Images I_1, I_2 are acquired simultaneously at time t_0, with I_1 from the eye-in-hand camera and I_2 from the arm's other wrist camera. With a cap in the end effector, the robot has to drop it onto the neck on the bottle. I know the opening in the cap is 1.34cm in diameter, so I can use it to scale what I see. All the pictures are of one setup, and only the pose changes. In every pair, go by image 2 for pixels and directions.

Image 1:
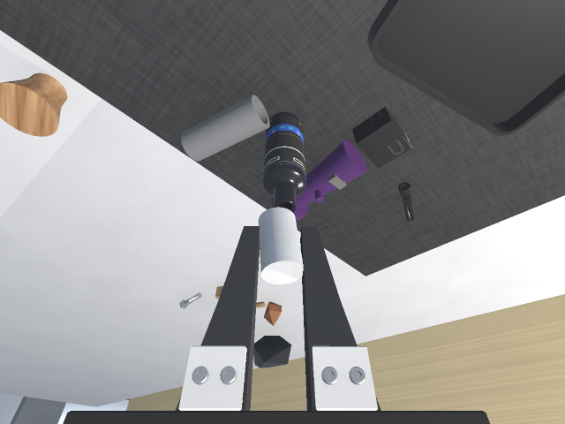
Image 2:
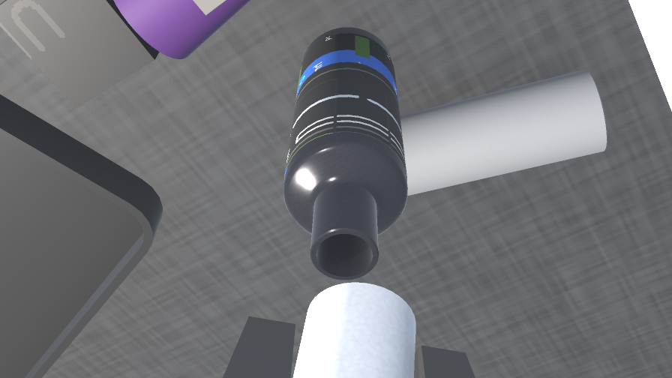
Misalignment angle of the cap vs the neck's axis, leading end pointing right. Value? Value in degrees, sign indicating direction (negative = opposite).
6

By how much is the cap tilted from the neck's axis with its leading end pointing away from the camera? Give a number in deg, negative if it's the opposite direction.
-1

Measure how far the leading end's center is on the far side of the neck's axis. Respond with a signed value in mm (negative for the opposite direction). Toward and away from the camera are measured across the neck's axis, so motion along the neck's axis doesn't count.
4.5

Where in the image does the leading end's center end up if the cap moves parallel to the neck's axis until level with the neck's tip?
(360, 276)

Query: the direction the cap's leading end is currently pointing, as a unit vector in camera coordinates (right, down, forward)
[0.13, -0.58, 0.81]

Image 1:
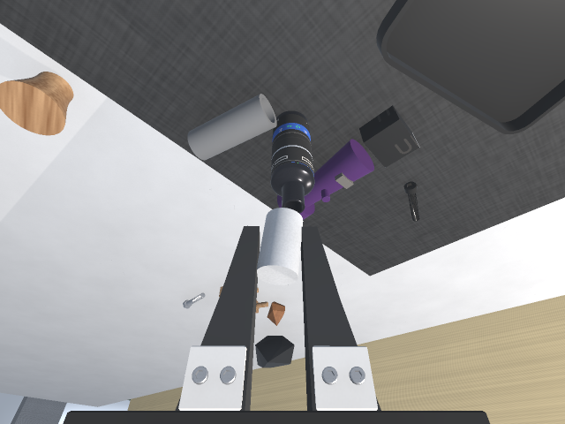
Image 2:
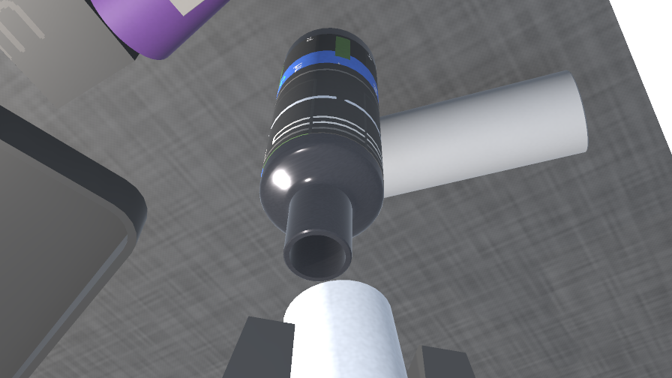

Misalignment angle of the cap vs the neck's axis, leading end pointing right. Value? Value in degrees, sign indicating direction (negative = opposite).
-7

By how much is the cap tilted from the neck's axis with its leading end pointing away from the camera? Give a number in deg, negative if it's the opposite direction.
2

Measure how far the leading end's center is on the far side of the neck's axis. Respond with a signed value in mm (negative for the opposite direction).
4.1

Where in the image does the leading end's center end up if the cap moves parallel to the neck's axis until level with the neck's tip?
(339, 276)

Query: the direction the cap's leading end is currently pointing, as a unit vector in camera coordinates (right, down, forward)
[-0.10, -0.54, 0.83]

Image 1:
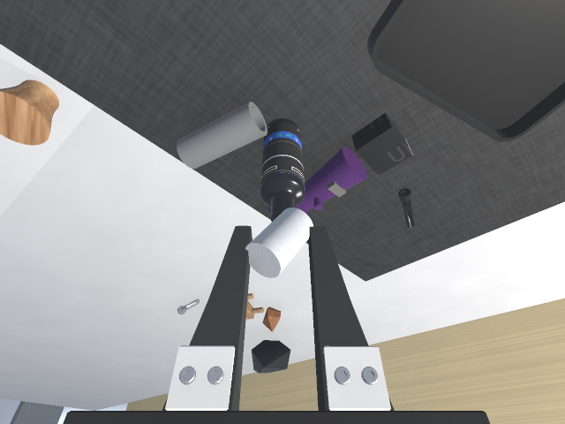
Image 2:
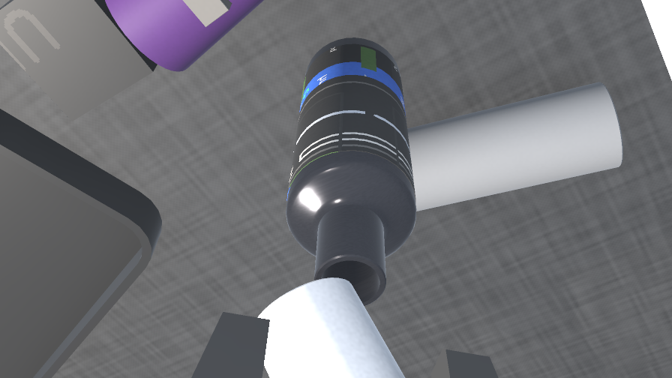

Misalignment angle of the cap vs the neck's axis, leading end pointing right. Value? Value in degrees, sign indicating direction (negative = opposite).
-29

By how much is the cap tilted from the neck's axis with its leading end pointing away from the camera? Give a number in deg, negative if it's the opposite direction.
-19

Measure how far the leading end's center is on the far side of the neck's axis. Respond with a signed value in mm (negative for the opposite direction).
1.9

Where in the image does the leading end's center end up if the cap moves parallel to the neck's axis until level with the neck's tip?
(304, 289)

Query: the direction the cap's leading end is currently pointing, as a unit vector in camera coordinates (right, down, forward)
[-0.45, -0.73, 0.52]

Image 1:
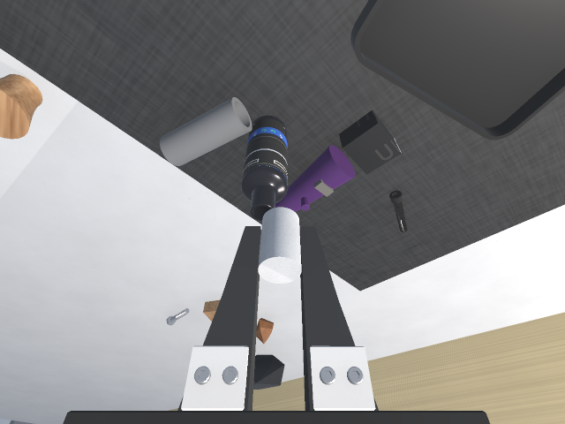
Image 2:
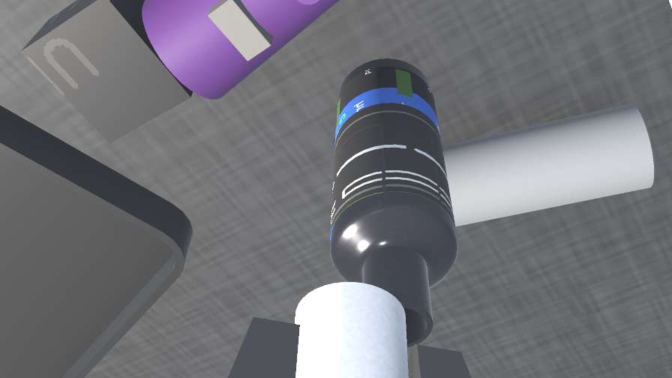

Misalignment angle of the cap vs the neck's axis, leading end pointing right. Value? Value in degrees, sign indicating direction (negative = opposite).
1

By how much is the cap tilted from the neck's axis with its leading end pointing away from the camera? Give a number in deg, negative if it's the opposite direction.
-3

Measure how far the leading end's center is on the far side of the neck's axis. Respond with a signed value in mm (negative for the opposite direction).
-5.0

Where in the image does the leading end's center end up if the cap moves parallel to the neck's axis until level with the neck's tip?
(350, 306)

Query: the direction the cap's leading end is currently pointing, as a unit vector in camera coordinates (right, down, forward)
[0.04, -0.66, 0.75]

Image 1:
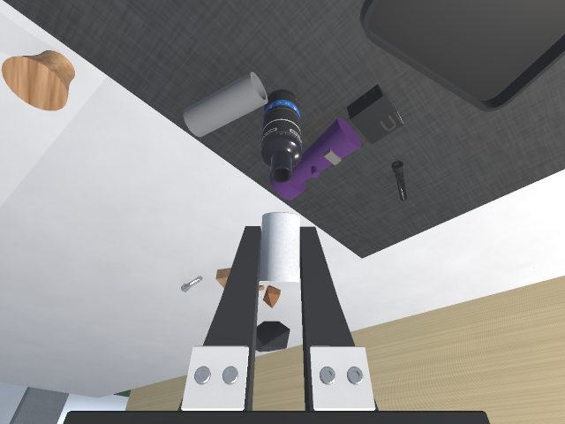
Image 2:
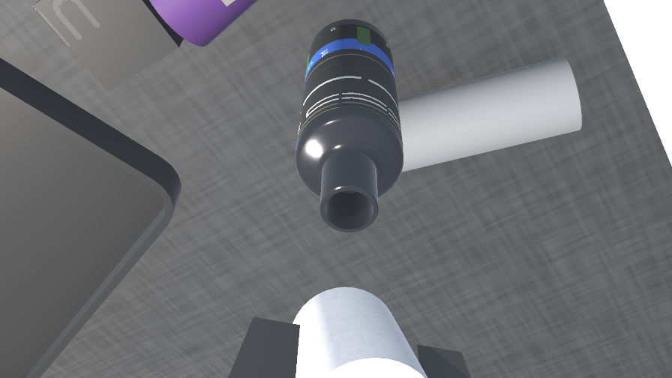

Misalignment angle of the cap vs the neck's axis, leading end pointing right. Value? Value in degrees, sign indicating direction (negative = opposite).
-7

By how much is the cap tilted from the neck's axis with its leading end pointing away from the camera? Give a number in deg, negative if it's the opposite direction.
27

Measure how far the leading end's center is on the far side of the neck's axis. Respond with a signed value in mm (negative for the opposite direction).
2.5

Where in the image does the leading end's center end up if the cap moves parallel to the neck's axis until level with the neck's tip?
(345, 220)

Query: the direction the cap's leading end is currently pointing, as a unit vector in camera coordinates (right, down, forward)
[-0.10, -0.14, 0.98]

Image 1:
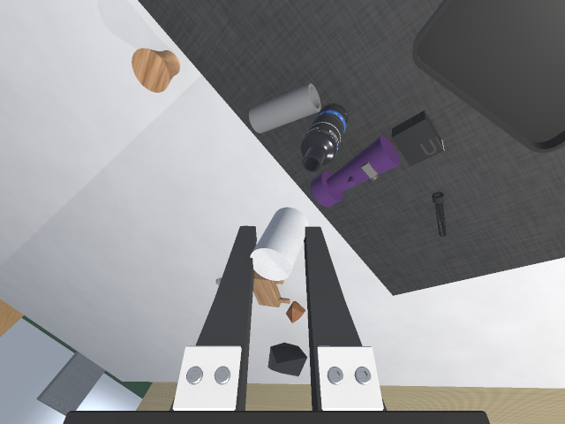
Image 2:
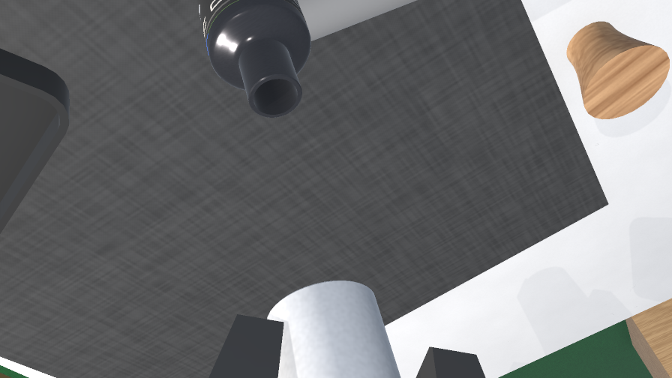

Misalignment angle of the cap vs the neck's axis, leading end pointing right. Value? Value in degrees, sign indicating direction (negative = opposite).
1

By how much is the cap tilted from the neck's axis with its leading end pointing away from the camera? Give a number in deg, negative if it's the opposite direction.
-4

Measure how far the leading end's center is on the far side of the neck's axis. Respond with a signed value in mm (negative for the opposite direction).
-1.1

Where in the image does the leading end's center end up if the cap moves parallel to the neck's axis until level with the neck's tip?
(260, 97)

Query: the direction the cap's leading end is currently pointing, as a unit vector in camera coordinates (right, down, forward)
[-0.24, -0.75, 0.61]
